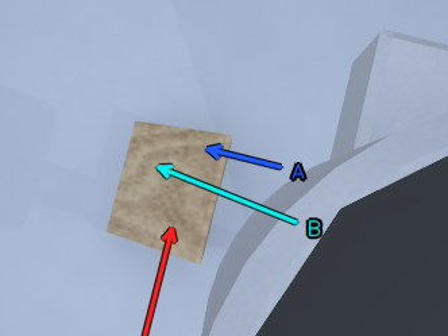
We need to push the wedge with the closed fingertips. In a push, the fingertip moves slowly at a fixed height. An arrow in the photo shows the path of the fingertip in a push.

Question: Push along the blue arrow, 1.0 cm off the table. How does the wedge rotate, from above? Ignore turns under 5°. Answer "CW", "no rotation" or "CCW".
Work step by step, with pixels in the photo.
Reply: The push goes from [280, 166] to [208, 149].
In the photo, it goes mostly left.
The center of mass is at [180, 190].
The push's line passes above the center of mass.
Pushing left, above the center of mass, turns it counterclockwise.
Answer: CCW
